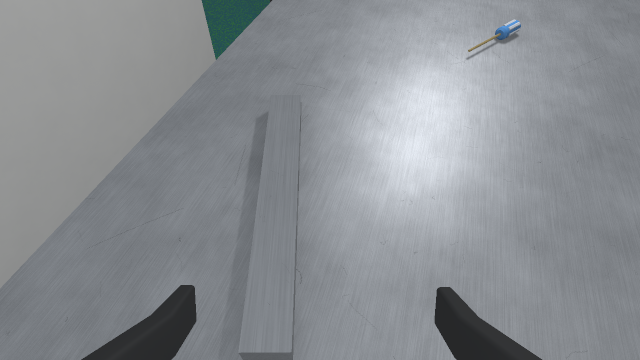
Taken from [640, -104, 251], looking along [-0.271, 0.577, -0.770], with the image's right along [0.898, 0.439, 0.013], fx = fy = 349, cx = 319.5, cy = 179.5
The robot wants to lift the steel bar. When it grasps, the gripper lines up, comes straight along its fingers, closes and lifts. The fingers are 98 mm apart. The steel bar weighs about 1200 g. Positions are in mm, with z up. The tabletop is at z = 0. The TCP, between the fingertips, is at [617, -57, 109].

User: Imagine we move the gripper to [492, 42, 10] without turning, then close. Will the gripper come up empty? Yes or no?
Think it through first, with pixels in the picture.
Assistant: Open fingertips: [183, 182] and [294, 183]
Their height above the table: 10 mm
Way in: a finger hits the steel bar at [297, 198].
Answer: Yes

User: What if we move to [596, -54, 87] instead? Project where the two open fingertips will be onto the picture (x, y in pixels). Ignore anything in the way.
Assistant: [176, 294] and [381, 296]

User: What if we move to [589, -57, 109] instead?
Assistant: [143, 275] and [371, 277]
